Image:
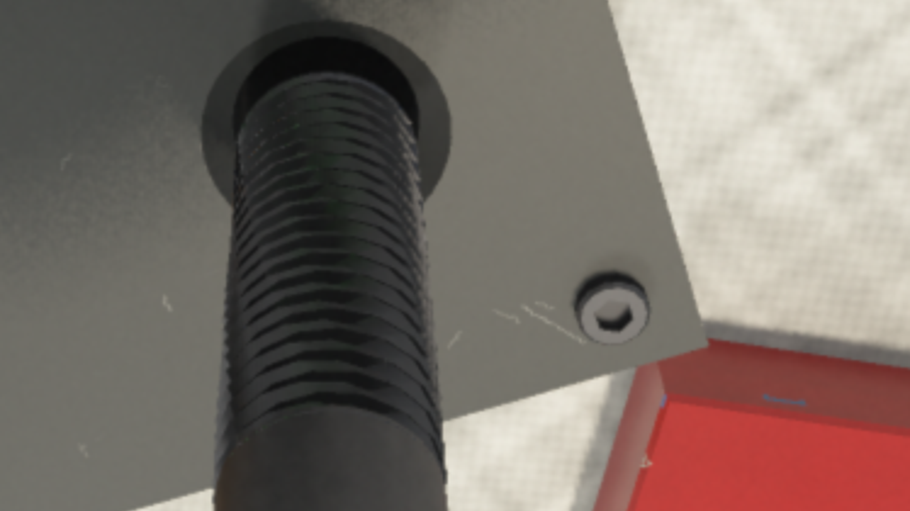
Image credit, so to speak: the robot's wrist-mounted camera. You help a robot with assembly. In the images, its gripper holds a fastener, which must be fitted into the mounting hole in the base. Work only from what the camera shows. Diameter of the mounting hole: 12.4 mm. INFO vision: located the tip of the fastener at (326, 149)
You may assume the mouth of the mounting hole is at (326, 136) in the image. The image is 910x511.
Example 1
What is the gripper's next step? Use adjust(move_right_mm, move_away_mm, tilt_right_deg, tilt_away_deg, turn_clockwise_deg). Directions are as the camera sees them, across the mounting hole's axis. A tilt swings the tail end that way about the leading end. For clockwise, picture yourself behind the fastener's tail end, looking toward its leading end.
adjust(0.0, 0.0, 0, -1, 0)
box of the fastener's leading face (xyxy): [237, 69, 415, 227]
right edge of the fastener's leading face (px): (415, 148)
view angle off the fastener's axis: 28°
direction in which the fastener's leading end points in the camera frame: [0.01, -0.56, 0.83]
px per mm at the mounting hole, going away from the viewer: 13.7
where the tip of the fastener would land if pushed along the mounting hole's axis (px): (326, 136)
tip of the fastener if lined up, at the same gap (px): (326, 150)
